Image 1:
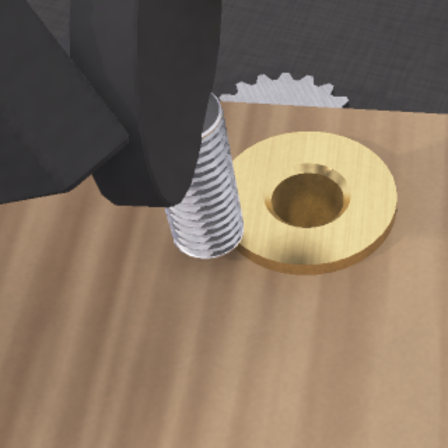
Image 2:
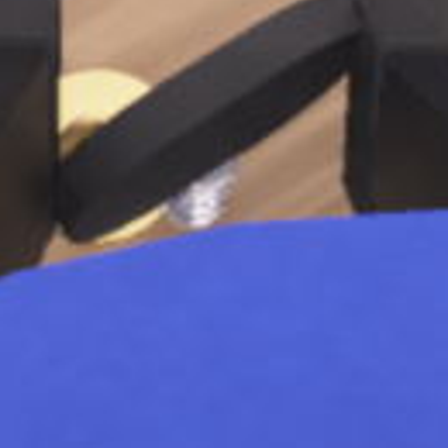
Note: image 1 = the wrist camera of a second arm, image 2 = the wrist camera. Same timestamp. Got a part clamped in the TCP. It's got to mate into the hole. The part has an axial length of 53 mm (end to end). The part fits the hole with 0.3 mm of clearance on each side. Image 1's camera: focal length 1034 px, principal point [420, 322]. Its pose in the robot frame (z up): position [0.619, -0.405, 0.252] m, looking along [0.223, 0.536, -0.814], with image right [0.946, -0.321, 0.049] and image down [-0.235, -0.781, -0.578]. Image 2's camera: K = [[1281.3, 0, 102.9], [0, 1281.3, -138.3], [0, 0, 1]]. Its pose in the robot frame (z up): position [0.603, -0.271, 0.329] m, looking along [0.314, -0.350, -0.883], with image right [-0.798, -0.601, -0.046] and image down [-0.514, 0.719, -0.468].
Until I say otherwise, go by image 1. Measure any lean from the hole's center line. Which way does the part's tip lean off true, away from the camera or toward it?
Away
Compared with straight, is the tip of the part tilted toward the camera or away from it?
The tip is tilted 2° away from the camera.
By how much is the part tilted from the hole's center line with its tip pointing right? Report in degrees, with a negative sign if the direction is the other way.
+2
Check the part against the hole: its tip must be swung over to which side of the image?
Left
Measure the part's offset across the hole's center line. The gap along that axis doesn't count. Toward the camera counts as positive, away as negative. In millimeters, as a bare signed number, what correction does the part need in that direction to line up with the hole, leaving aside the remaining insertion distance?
-5.6
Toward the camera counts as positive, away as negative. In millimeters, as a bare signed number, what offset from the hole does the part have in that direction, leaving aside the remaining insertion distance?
5.6
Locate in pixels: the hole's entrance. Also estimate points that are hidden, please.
[307, 194]
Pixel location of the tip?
[209, 232]
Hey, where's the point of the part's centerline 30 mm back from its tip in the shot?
[171, 70]
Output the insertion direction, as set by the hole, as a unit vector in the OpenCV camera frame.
[-0.05, 0.58, 0.81]
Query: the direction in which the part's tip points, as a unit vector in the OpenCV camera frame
[-0.03, 0.55, 0.84]
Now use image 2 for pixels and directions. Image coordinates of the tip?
[192, 194]
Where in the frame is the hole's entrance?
[96, 153]
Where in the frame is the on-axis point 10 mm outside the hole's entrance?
[93, 134]
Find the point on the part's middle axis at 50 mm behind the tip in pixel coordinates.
[218, 85]
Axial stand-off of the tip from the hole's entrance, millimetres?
0.3 mm
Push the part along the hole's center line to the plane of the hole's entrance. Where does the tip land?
[192, 195]
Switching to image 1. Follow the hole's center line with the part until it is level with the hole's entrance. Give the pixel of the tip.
[209, 234]
